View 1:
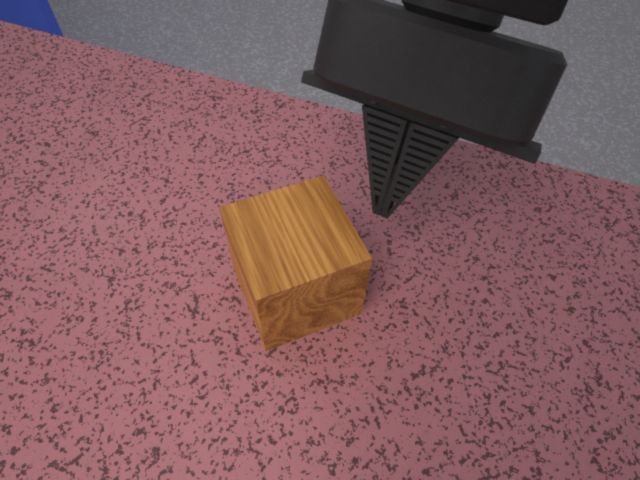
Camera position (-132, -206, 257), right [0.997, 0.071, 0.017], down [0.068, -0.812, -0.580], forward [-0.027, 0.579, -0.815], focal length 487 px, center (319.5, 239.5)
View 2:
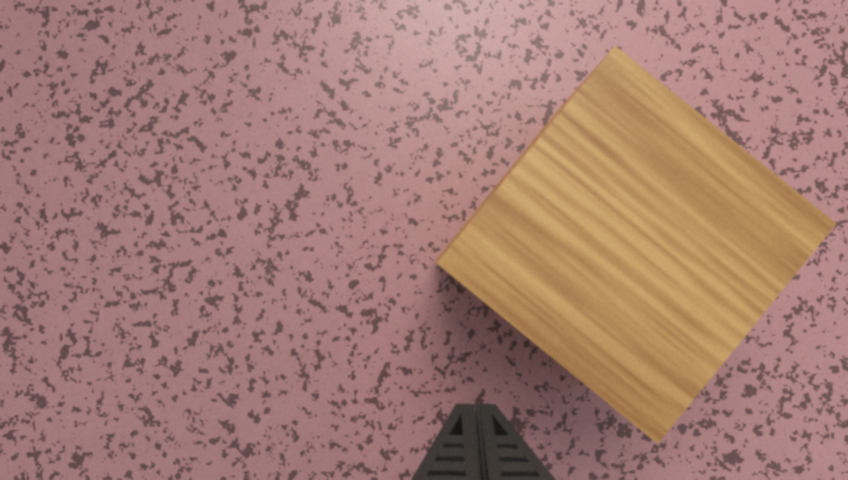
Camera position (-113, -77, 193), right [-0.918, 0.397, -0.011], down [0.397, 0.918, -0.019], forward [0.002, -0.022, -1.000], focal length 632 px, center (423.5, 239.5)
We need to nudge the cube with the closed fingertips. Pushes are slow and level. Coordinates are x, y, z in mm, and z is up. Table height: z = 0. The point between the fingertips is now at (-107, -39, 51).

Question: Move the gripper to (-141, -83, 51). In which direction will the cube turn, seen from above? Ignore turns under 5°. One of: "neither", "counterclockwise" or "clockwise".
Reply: clockwise
